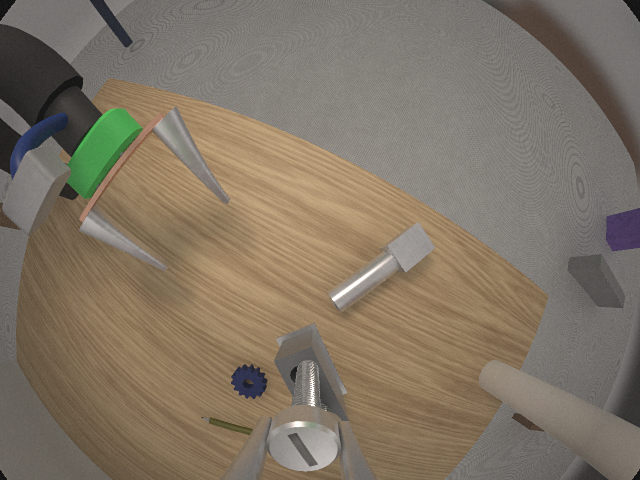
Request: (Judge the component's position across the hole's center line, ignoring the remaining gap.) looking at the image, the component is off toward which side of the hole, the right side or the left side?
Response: the right side
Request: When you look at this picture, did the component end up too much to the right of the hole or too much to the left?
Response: right
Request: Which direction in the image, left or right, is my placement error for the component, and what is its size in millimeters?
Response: Right, 5.7 mm
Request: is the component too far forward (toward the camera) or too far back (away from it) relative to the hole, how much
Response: too far forward, 7.3 mm
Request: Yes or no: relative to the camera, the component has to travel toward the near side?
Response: No
